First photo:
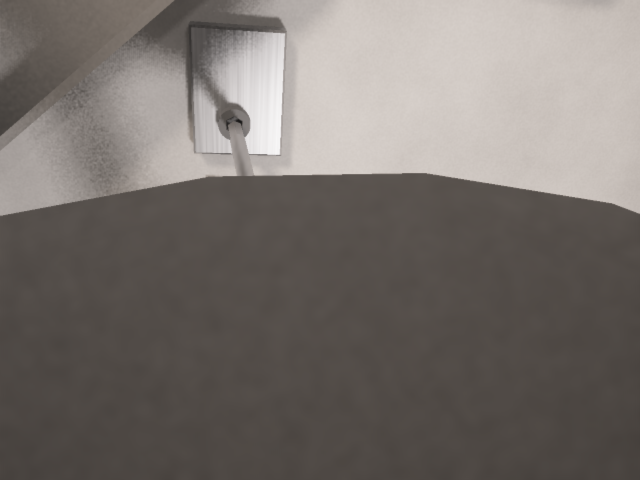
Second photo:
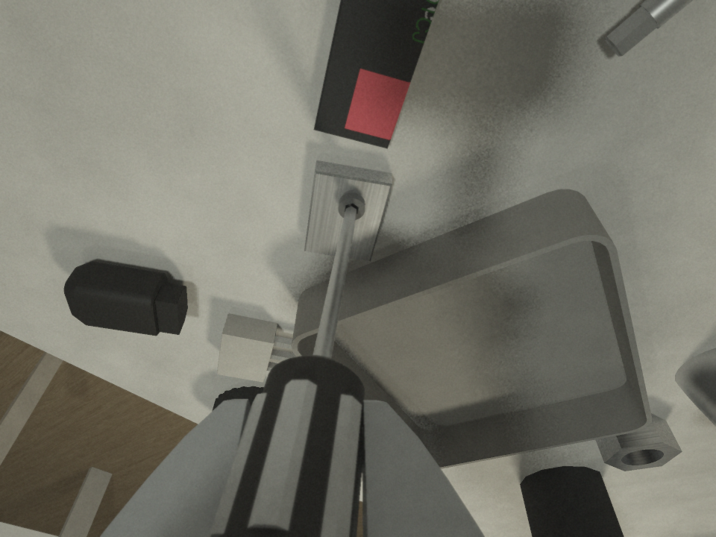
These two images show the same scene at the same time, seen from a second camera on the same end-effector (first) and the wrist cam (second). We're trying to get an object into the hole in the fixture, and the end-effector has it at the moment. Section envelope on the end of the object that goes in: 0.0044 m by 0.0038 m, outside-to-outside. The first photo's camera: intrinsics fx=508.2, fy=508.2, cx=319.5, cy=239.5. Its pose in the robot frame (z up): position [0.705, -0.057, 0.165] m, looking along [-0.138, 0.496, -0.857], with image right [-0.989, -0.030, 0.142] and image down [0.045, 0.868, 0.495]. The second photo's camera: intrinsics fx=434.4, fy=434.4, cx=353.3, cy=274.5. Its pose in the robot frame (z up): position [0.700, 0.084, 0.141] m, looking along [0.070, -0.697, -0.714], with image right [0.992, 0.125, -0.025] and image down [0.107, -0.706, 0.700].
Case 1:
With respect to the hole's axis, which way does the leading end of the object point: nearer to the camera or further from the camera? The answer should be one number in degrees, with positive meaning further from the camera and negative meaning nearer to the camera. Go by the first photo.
-5

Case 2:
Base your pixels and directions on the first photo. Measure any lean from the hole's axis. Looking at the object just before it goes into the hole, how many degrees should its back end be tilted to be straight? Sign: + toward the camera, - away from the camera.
+5°

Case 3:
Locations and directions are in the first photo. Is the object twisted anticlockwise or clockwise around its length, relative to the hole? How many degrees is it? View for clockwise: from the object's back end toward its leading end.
Anticlockwise, 9 degrees

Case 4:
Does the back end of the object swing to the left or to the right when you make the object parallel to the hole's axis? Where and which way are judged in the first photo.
Left
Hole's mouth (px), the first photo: (234, 125)
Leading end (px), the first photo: (234, 127)
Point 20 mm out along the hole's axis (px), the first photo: (234, 147)
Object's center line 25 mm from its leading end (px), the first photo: (243, 165)
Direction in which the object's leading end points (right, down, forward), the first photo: [-0.22, -0.57, 0.79]
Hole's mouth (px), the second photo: (351, 209)
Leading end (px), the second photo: (351, 211)
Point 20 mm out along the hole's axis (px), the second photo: (349, 245)
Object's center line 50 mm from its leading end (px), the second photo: (332, 303)
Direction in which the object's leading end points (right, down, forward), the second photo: [0.10, -0.61, 0.78]
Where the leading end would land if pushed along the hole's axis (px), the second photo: (351, 209)
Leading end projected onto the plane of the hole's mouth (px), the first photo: (234, 126)
